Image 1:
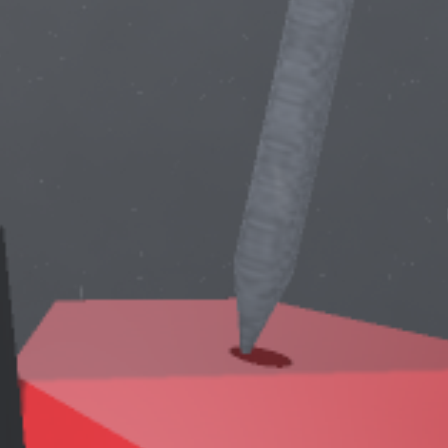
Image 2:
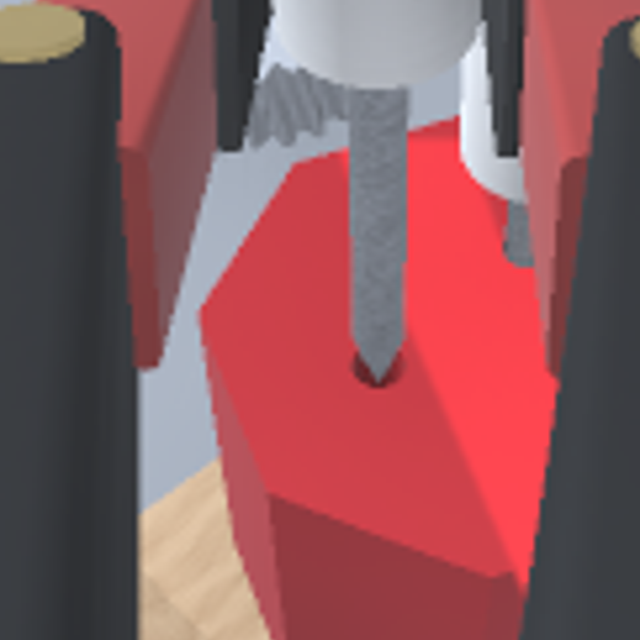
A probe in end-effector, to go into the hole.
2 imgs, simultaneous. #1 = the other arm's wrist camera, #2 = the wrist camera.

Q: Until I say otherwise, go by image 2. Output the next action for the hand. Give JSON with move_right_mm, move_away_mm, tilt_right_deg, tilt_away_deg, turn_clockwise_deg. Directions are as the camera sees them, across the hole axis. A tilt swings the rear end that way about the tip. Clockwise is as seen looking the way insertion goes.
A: {"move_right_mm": 0.0, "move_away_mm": 1.2, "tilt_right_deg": 0, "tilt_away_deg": 0, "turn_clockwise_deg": 0}
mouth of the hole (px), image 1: (260, 356)
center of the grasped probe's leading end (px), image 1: (245, 352)
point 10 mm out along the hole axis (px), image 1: (292, 215)
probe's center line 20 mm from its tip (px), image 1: (307, 64)
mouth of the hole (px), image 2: (379, 365)
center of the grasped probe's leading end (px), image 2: (378, 376)
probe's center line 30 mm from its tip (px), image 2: (378, 126)
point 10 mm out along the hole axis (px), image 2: (379, 293)
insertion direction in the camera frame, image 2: [0.02, 0.76, 0.64]
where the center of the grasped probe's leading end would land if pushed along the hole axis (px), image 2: (378, 377)
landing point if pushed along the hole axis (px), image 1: (244, 354)
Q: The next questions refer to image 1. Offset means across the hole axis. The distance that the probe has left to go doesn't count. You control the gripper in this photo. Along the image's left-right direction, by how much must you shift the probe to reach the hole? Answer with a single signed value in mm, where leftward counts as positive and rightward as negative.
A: -1.1 mm
